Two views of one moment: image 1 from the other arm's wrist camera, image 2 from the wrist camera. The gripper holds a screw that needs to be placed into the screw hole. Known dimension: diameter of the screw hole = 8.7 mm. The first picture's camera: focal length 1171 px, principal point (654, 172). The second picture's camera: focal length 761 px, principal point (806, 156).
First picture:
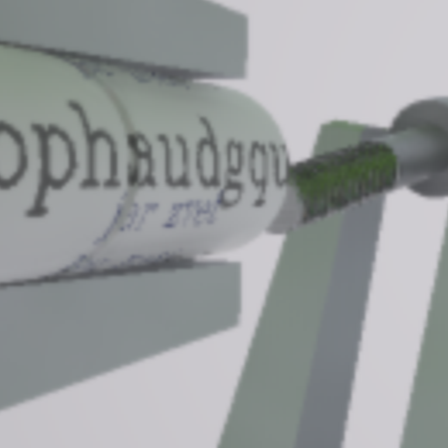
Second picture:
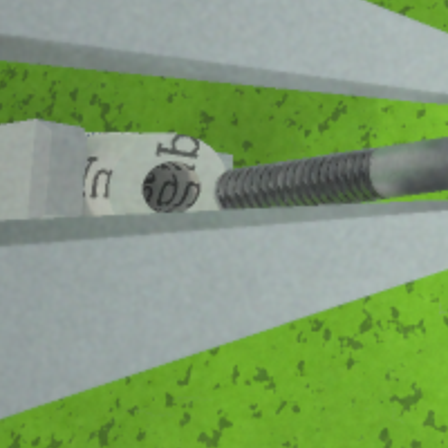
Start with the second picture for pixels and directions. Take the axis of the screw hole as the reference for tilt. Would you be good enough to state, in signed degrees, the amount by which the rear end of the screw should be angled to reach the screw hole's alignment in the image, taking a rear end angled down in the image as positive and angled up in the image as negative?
+11°

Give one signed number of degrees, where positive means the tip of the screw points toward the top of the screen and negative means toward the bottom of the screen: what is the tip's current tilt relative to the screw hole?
-11

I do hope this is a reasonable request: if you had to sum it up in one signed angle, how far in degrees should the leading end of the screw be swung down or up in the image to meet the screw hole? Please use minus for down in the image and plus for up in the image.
+11°

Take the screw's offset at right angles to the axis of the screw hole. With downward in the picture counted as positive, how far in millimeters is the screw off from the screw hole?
+0.6 mm

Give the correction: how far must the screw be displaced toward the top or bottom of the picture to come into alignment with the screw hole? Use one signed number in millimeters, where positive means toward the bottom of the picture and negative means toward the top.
-0.6 mm

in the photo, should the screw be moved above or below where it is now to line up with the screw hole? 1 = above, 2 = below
1

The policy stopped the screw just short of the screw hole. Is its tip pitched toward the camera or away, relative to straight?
Its tip is pitched toward the camera.

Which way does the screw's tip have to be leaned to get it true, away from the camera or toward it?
Away

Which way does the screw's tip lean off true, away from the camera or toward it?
Toward

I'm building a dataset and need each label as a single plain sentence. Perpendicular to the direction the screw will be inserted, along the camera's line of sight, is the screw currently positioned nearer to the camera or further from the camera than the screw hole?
It is positioned nearer to the camera.
